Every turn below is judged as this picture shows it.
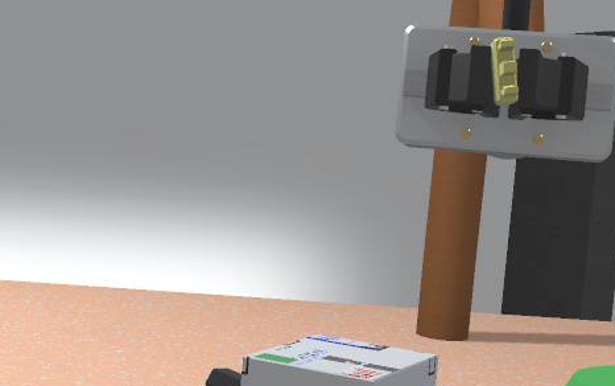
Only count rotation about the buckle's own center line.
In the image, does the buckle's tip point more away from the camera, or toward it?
toward
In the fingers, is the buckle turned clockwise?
no
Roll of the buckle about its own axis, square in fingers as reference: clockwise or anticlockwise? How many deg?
anticlockwise, 9.5°
